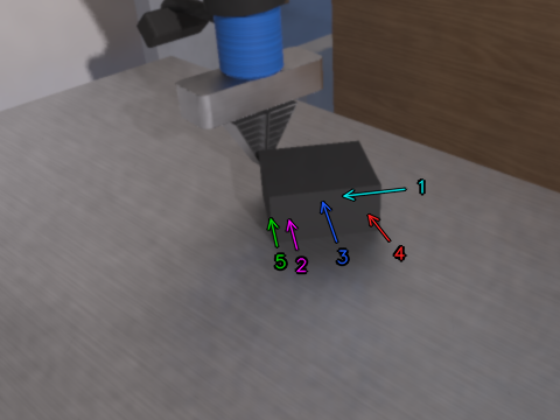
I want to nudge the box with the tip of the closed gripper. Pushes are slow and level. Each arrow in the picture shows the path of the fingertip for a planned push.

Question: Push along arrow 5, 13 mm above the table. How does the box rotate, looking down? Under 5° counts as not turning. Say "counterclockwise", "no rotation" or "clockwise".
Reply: clockwise
